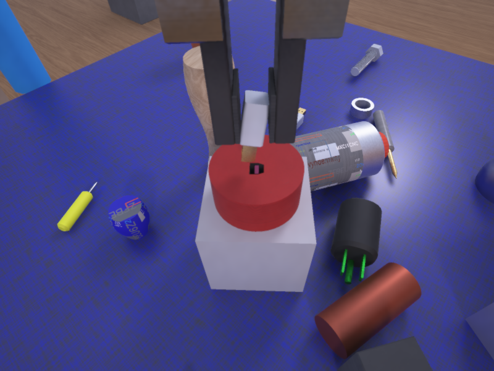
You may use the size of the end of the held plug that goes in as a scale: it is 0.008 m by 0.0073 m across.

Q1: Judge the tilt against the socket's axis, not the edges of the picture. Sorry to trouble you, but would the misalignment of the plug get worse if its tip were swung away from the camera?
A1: No

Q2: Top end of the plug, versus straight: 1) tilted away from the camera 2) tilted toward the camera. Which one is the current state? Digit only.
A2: 1

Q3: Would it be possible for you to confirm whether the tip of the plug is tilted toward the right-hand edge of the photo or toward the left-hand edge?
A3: It is tilted toward the left-hand edge.

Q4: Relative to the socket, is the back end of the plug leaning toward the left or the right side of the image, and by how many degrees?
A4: Toward the right side, 9 degrees

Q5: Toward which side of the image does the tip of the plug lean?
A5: Left

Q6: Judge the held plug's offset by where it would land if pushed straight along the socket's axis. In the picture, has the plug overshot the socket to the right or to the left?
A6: It has overshot to the left.
